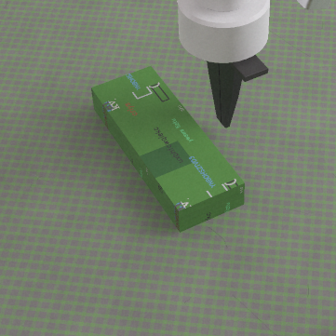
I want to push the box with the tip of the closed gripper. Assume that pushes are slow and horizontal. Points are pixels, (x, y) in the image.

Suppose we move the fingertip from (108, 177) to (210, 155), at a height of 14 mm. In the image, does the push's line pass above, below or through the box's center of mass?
Below it

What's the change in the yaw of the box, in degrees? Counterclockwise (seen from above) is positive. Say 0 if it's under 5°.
35
